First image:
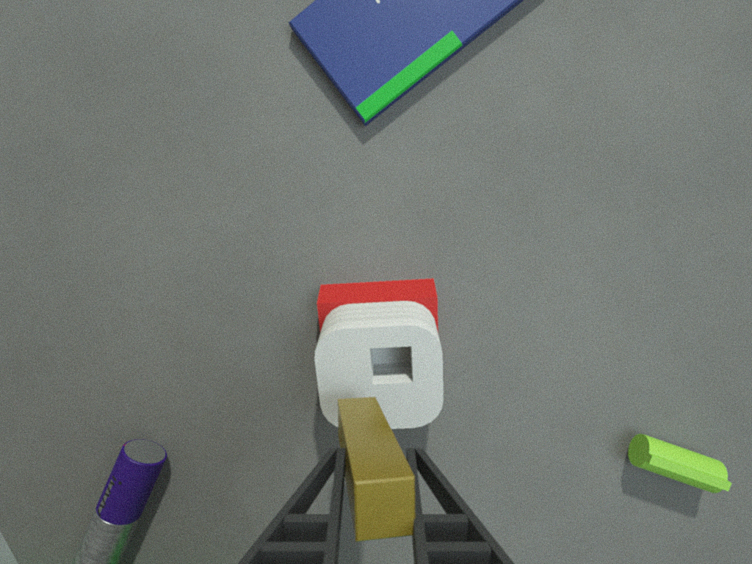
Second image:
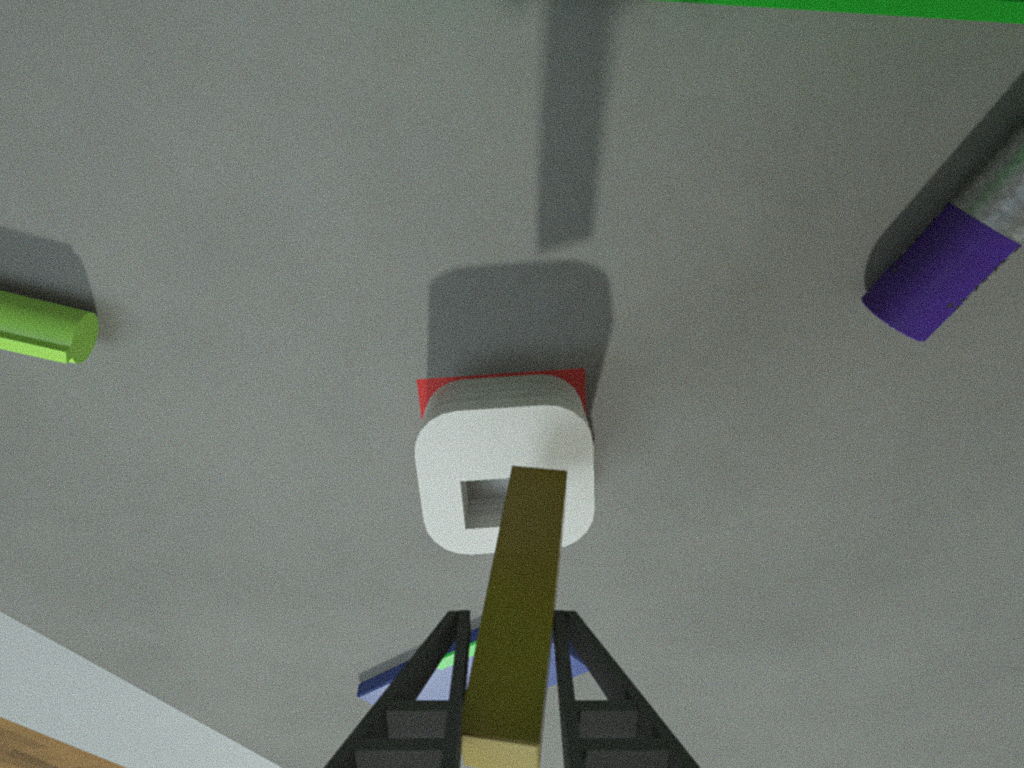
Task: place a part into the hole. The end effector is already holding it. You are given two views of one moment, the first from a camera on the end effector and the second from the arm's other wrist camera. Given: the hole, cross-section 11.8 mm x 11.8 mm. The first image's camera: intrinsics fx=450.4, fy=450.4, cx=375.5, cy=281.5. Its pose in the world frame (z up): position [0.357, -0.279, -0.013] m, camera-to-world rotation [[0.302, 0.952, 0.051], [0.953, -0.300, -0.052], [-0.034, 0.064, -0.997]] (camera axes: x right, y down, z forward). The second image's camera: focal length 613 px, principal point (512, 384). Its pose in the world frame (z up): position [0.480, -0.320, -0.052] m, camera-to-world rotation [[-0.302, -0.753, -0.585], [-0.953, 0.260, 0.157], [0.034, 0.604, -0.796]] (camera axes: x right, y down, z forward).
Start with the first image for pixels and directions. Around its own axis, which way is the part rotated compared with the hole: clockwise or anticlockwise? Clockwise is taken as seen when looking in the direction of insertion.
clockwise

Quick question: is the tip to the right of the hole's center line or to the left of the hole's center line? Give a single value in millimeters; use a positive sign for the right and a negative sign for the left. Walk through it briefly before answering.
Tip at (356, 416), hole at (391, 365)
Gap along the axis ≈ 9.8 mm
Pushed straight in, it lands at (358, 395)
Its miss has a component of 32.1 px to the left
Scale that way ≈ 3.46 px/mm
Offset = 32.1 / 3.46 = 9.3 mm
Answer: -9.3

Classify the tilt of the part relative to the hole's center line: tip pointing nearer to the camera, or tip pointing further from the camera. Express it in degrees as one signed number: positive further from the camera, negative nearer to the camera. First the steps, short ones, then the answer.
Tip at (356, 416)
30 mm back along its center line: (371, 464)
If it were straight, that would be at (348, 504)
The difference has a component of 34.3 px nearer to the camera
At about 3.79 px/mm, that's 34.3 / 3.79 = 9.1 mm
Its tail end leans asin(9.1 / 30) = 18° that way, so its tip points further from the camera
Answer: 18

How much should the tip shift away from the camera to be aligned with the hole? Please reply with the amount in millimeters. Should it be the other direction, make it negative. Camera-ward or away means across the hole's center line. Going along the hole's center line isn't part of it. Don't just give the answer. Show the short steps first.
The first image: tip at (356, 416), hole at (391, 365)
The second image: tip at (539, 485), hole at (490, 503)
Let g be the gap along the axis, d the offset away from the first image's camera, and s the offset to the right in the first image
s ≈ -9.3 mm
In the first image it looks 13.3 mm out along the axis: 0.51 g + 0.86 d + 0.06 s = 13.3
In the second image it looks -3.6 mm out along the axis: 0.53 g - 0.85 d + 0.01 s = -3.6
Solving: g = 9.9 mm, d = 10.3 mm
Answer: -10.3

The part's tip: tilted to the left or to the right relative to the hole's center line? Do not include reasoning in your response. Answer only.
left

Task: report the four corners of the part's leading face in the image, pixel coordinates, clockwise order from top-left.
(337, 398), (375, 396), (375, 433), (338, 436)

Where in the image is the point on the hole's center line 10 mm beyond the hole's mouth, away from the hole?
(392, 385)

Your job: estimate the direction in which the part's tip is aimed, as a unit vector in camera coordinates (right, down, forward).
[-0.14, -0.04, 0.99]

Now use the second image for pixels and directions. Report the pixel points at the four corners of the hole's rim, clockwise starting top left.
(459, 481), (516, 477), (520, 525), (465, 529)

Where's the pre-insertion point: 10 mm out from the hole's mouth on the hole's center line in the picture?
(489, 531)

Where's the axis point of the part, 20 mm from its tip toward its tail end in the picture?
(526, 576)

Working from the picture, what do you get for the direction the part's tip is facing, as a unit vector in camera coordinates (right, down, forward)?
[0.14, -0.62, 0.77]

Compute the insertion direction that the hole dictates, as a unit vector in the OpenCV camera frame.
[-0.02, -0.36, 0.93]

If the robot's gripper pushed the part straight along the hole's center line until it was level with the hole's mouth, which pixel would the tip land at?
(536, 461)

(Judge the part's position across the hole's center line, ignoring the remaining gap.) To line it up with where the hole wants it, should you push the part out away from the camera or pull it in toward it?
Push out

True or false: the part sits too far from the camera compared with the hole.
False
